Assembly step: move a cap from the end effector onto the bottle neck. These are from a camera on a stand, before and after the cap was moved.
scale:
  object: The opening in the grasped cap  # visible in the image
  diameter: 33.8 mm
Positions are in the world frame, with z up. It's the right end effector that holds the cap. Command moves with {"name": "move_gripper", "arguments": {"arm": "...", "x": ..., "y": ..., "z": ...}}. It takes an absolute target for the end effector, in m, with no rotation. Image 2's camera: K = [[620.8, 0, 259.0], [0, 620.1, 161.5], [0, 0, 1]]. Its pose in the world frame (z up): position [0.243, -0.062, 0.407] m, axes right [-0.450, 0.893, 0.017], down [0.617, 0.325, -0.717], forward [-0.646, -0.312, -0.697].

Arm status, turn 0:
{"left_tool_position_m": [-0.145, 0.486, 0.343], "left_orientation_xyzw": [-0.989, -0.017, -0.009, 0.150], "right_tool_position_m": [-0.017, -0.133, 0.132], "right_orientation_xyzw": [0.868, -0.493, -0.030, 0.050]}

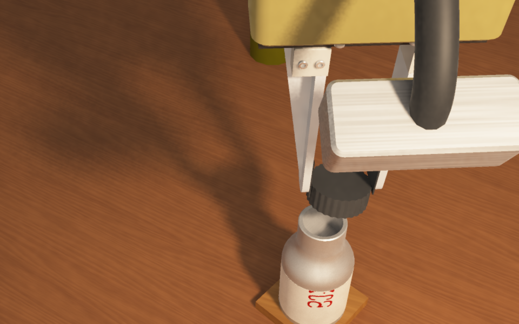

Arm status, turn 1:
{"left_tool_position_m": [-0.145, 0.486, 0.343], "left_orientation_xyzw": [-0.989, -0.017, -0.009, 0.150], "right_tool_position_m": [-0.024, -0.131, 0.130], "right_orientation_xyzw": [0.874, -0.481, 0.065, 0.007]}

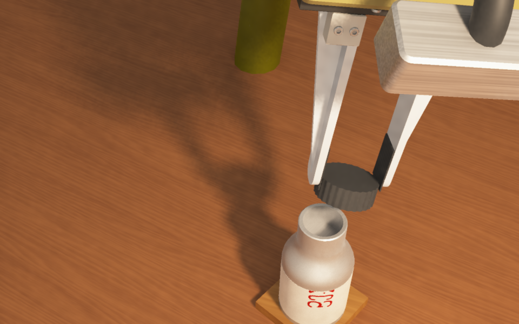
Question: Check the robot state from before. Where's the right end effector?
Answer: [-0.024, -0.131, 0.130]

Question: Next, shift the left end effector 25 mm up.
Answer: {"name": "move_gripper", "arguments": {"arm": "left", "x": -0.145, "y": 0.486, "z": 0.368}}

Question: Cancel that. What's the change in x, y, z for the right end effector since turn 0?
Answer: [-0.007, 0.002, -0.002]
